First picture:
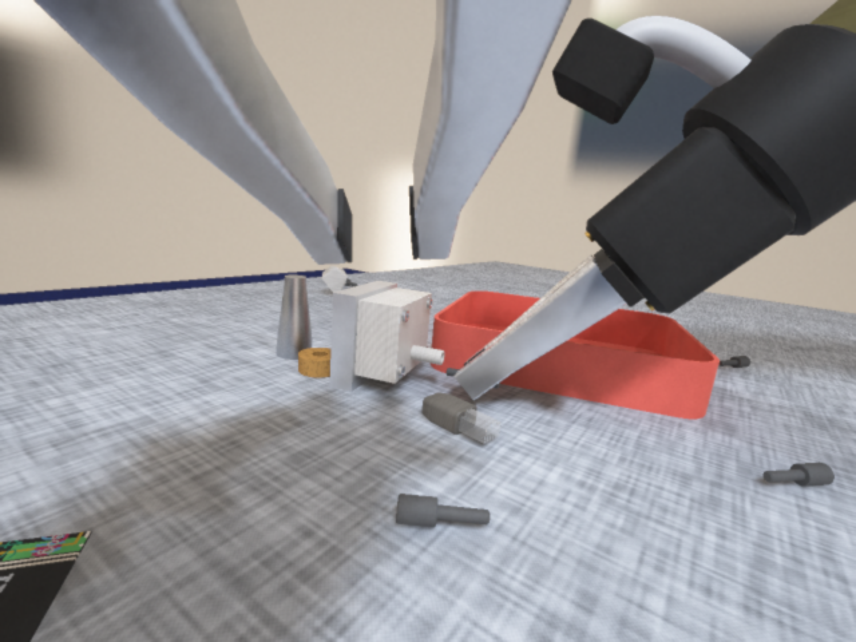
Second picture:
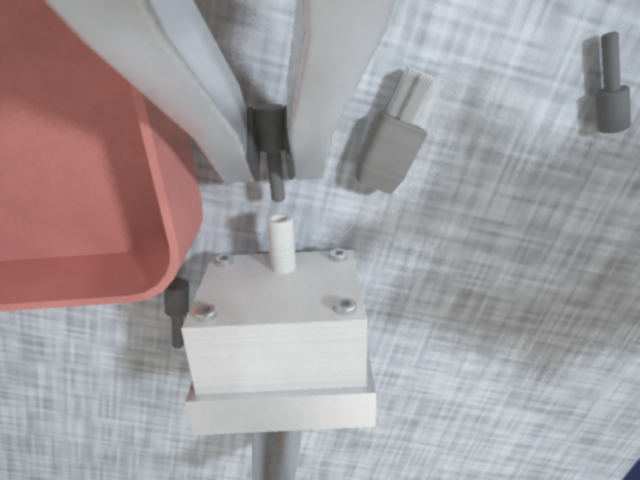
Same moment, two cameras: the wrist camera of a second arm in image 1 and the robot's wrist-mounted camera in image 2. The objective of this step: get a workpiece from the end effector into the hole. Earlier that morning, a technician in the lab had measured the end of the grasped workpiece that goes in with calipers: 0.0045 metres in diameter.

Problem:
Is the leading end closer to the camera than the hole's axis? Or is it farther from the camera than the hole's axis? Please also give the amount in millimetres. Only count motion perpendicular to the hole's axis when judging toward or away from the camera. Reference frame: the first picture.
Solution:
3 mm farther
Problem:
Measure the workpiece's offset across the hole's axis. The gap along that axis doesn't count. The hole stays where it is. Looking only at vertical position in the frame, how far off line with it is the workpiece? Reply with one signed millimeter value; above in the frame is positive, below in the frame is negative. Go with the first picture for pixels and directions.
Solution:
-7 mm
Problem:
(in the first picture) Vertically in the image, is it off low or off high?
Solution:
Low
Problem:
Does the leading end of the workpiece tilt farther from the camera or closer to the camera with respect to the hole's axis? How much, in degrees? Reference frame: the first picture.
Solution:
0.3° closer
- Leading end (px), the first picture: (446, 371)
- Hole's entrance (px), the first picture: (442, 357)
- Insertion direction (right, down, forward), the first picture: [-0.94, -0.16, 0.30]
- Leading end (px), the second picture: (278, 200)
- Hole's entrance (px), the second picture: (279, 218)
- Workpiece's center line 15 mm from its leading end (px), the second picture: (273, 155)
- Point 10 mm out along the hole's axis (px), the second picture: (276, 188)
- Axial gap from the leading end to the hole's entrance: 3 mm
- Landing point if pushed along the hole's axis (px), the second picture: (279, 209)
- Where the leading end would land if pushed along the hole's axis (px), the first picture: (441, 370)
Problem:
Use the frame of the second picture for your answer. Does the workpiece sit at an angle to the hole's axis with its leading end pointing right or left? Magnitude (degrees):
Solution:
0.9° right
